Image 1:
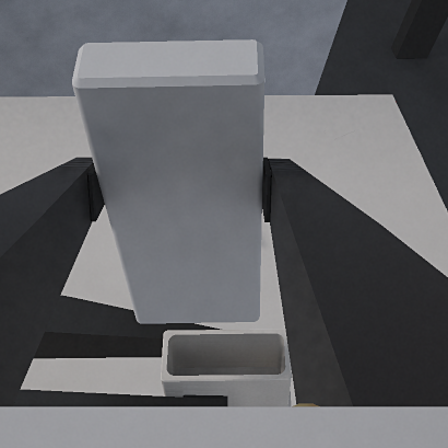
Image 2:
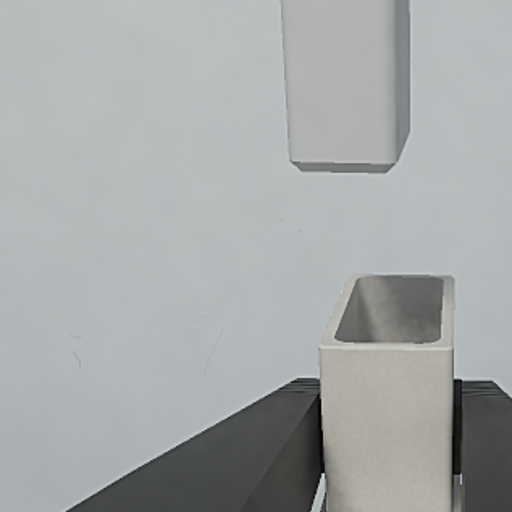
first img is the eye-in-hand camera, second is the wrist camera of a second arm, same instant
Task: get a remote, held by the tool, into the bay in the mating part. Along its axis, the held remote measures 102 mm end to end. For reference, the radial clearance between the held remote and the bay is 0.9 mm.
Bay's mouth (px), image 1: (226, 354)
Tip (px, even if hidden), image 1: (198, 305)
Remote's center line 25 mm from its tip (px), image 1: (193, 263)
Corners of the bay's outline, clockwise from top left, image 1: (168, 334), (283, 333), (285, 374), (166, 375)
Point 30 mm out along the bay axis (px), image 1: (223, 311)
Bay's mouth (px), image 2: (394, 306)
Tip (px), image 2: (356, 154)
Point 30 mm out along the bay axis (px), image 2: (391, 119)
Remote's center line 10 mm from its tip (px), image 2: (354, 82)
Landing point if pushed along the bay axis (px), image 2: (361, 319)
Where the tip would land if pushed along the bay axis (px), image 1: (202, 342)
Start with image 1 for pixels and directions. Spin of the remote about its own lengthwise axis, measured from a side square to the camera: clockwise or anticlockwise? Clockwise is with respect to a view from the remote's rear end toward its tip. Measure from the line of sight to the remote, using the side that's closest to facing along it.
Clockwise
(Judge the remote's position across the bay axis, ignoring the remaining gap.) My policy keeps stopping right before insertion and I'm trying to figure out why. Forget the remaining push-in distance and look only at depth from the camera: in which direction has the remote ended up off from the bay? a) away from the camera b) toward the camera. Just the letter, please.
a
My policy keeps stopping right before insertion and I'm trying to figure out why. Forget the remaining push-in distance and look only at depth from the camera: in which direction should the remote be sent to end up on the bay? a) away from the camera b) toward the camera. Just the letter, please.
b
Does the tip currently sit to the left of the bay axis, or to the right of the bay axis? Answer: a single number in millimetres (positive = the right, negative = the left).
-8.2
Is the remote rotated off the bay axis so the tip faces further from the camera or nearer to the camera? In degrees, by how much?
0 degrees
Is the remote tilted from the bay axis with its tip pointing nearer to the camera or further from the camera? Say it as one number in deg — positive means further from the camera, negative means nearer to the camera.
0
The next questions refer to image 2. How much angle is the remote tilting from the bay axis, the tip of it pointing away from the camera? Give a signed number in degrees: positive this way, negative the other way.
0
